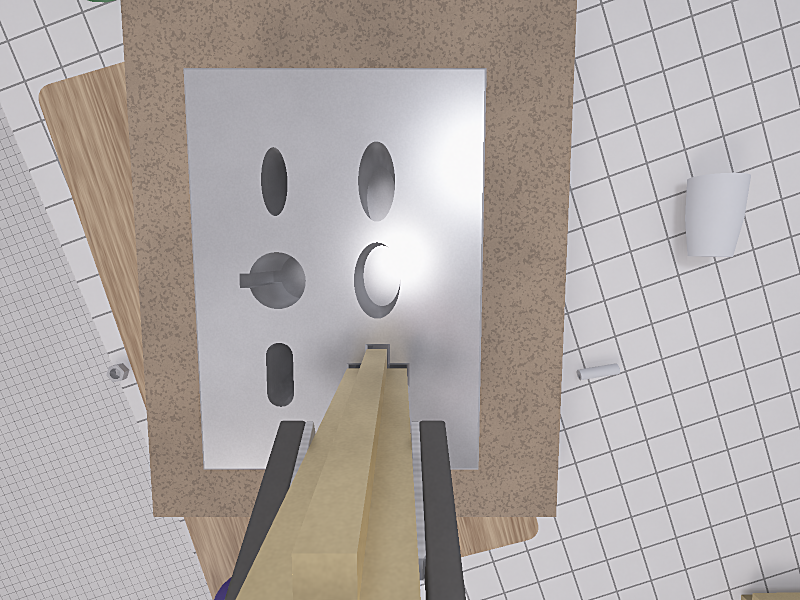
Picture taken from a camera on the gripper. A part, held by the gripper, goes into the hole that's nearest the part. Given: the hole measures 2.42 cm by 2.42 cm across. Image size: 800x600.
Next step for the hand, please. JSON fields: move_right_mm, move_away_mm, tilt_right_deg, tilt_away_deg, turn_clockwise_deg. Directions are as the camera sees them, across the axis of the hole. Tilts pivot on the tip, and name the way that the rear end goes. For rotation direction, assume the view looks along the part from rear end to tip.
{"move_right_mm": 0.1, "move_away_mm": -0.2, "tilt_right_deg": 0, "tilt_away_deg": 0, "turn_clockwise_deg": 0}
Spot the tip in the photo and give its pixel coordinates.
(376,378)
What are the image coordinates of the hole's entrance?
(377,375)
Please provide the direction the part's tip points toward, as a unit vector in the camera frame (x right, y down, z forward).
[0.00, -0.10, 0.99]
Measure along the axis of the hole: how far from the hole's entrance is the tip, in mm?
3.7 mm
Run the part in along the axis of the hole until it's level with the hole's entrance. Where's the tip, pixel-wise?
(377,375)
